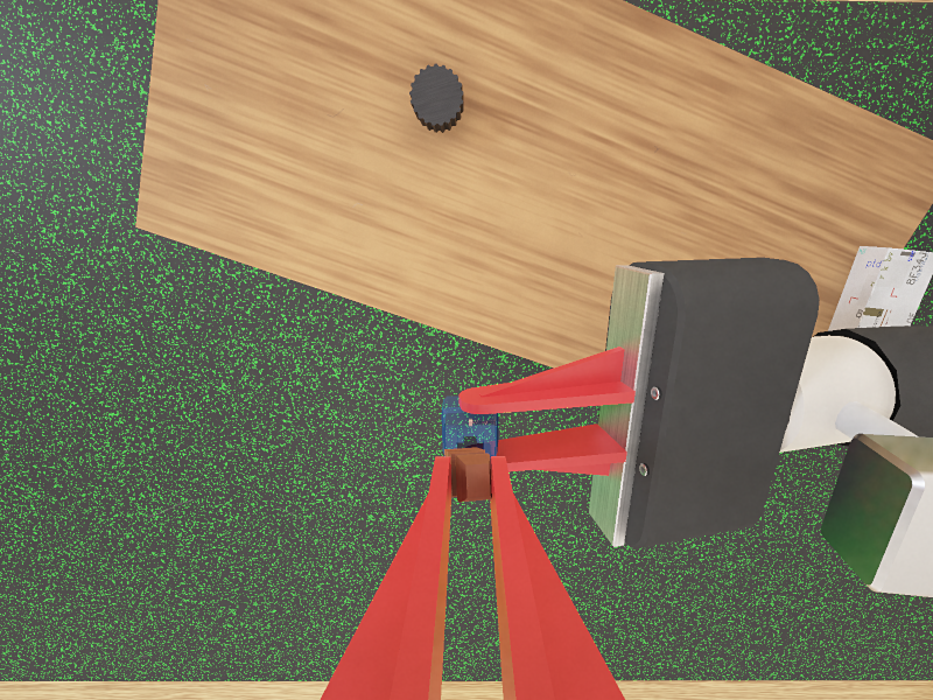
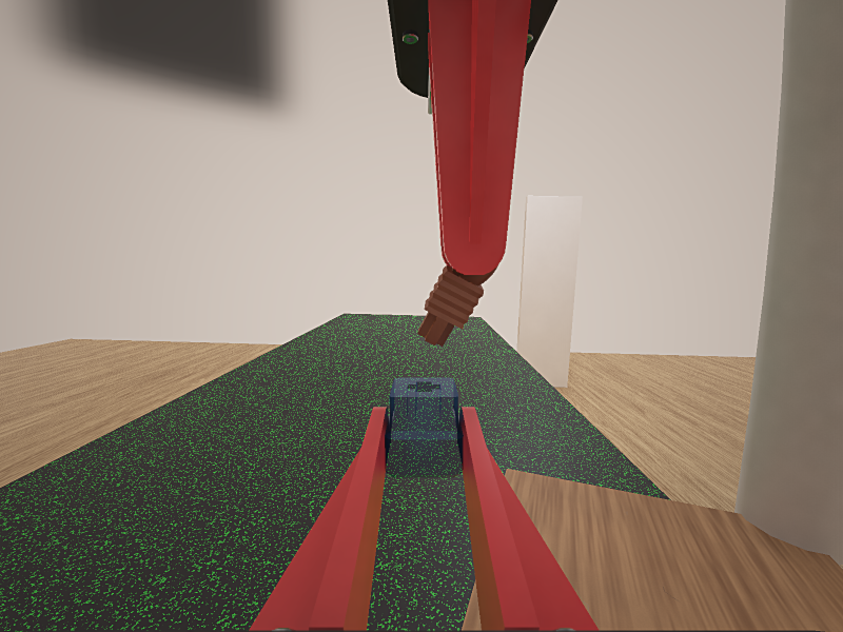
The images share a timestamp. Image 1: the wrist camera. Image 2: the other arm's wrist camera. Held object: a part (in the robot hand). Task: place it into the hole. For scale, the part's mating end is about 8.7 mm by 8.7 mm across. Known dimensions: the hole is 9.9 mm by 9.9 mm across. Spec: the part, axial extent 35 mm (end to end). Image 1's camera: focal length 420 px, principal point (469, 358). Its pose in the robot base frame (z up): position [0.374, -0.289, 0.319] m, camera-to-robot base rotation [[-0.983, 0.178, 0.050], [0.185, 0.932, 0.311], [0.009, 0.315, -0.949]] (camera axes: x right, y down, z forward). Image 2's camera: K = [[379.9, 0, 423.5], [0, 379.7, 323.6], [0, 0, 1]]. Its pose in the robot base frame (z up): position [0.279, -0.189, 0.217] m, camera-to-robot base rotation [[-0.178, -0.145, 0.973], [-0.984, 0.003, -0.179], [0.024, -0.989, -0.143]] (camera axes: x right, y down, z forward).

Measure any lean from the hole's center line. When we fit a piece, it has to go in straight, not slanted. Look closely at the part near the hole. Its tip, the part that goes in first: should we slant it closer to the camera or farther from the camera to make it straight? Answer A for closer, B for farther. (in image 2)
A
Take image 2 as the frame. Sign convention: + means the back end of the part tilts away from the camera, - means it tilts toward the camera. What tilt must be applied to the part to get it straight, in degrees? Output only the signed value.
+11
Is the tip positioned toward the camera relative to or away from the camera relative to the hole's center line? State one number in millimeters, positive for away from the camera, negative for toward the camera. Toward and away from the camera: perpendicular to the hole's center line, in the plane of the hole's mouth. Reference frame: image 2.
4.2
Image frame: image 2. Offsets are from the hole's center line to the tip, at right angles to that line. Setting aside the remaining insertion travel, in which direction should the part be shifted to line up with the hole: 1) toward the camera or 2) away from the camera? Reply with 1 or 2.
1
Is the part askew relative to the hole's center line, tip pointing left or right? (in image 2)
Left
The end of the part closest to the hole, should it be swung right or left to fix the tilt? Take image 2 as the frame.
It should be swung right.
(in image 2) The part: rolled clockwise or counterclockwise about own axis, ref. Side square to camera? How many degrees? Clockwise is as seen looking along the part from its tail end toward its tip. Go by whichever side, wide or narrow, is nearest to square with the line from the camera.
Counterclockwise, 8 degrees
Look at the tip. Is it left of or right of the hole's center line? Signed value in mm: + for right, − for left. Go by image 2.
1.8
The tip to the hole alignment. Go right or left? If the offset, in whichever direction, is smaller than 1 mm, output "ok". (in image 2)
Left
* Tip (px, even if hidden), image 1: (458, 466)
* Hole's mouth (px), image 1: (470, 448)
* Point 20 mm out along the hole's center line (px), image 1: (470, 481)
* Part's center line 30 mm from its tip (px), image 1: (474, 477)
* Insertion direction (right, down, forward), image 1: [0.00, -0.34, 0.94]
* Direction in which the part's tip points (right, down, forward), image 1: [-0.17, 0.14, 0.97]
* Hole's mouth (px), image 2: (424, 386)
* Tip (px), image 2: (430, 338)
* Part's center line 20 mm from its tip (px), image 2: (462, 281)
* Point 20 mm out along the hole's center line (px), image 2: (424, 320)
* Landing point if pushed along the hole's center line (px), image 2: (429, 382)
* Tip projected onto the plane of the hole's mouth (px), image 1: (459, 444)
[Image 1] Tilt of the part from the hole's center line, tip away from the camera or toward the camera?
Away
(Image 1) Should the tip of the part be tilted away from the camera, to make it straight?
No
